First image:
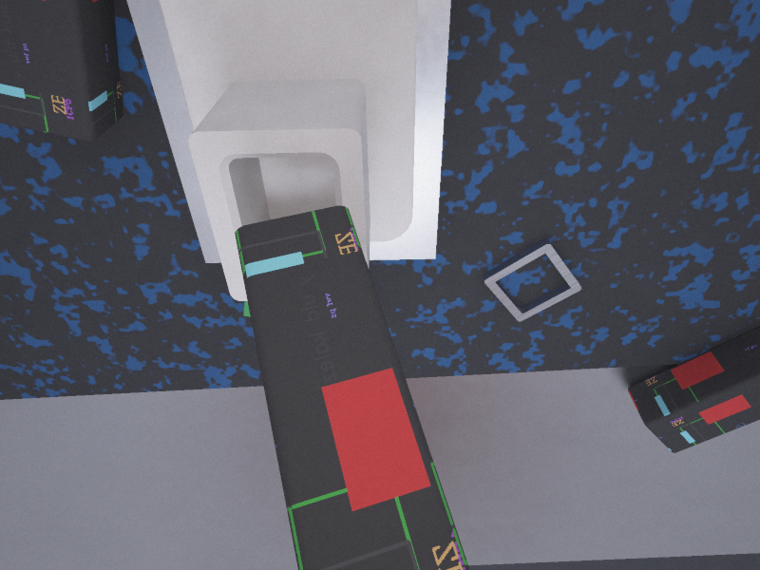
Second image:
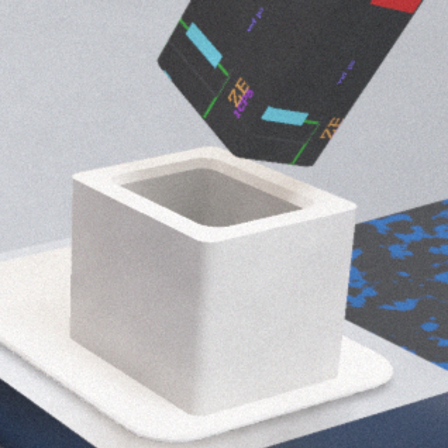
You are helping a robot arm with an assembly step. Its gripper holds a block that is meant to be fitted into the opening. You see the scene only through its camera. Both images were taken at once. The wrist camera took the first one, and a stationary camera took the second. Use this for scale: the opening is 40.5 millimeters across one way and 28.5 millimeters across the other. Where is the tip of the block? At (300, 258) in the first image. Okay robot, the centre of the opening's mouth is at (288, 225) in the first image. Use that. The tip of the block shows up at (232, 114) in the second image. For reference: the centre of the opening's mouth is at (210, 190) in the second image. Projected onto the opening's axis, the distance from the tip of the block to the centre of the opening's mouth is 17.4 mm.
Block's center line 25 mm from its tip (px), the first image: (322, 343)
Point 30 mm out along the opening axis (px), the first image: (270, 290)
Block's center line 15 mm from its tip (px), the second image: (266, 60)
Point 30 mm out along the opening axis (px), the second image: (217, 65)
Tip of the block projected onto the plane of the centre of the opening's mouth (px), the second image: (228, 186)
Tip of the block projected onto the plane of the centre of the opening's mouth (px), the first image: (307, 224)
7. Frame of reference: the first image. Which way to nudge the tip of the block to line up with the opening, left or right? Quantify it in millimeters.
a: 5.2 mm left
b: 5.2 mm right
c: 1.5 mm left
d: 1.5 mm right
a
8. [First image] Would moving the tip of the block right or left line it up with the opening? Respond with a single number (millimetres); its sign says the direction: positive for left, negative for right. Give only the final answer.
+5.2
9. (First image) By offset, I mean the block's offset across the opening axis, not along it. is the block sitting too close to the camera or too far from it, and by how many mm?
too close to the camera, 2.3 mm
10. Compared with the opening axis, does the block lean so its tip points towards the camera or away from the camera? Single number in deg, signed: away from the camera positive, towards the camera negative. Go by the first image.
-16
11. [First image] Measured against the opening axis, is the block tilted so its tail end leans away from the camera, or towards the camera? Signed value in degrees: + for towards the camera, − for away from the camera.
-16
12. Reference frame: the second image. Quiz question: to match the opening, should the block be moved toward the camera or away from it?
Toward it
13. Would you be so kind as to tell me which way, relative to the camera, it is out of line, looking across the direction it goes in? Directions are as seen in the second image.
Away from the camera
